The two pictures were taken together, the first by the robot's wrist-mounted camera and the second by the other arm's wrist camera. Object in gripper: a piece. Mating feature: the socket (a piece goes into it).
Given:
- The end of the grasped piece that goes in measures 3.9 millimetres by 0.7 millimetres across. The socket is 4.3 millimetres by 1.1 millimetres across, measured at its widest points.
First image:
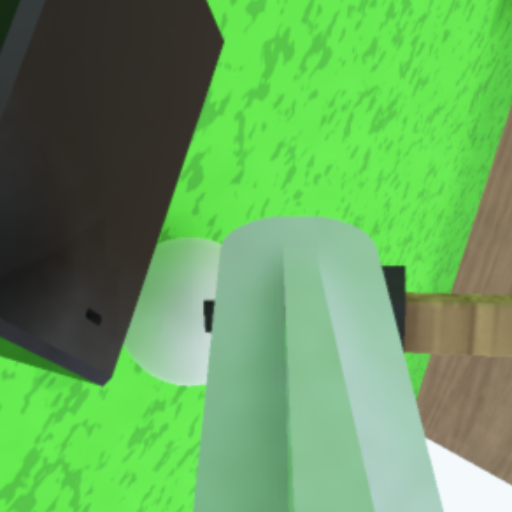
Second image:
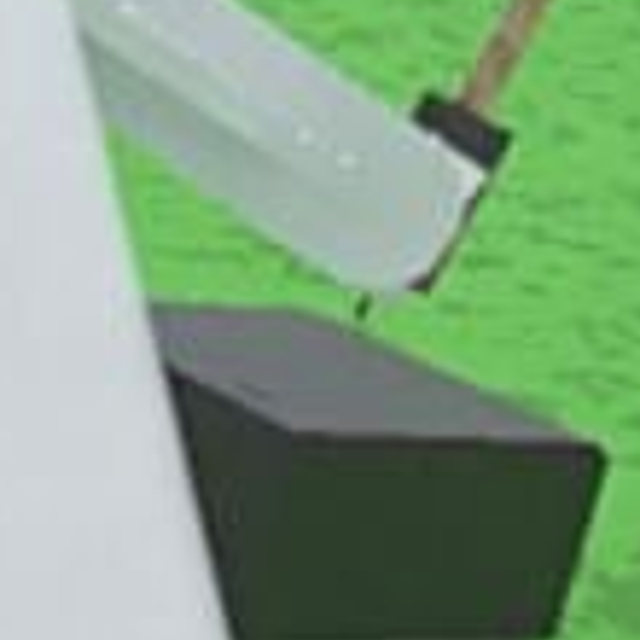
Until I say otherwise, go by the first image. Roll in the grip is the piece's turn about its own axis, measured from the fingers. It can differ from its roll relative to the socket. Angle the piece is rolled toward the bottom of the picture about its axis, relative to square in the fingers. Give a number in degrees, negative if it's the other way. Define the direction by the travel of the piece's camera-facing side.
-3
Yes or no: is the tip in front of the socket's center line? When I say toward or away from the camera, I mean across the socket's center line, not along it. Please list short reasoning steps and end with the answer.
The first image: tip at (204, 316), socket at (94, 317)
The second image: tip at (358, 317), socket at (255, 392)
Let g be the gap along the axis, d the offset away from the first image's camera, and s the offset downward in the first image
s ≈ -3.1 mm
In the first image it looks 11.3 mm out along the axis: 0.91 g + 0.41 d + 0.01 s = 11.3
In the second image it looks 6.9 mm across the axis (right is positive): 0.85 d - 0.53 s = 6.9
Solving: g = 9.7 mm, d = 6.2 mm
=> No
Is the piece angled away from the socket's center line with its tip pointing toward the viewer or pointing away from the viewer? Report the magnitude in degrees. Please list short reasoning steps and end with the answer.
If it were straight, the piece would be seen about 72° from end-on
It's seen about 79° from end-on
Its rear end leans 79 - 72 = 7° away from the viewer, so its tip points toward the viewer
=> Toward, 7°
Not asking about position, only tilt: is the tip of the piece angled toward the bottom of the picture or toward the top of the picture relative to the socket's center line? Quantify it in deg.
Down, 13°
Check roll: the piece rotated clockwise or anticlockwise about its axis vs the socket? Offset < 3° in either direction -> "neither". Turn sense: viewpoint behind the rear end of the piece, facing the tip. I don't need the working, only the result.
Clockwise
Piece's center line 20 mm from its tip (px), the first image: (391, 322)
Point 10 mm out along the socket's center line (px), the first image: (181, 341)
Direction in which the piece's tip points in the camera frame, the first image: [-0.99, -0.03, 0.15]
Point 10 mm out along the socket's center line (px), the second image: (284, 290)
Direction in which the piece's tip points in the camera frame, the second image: [-0.45, 0.89, 0.09]
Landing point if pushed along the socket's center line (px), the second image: (329, 416)
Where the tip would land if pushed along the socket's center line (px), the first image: (124, 295)
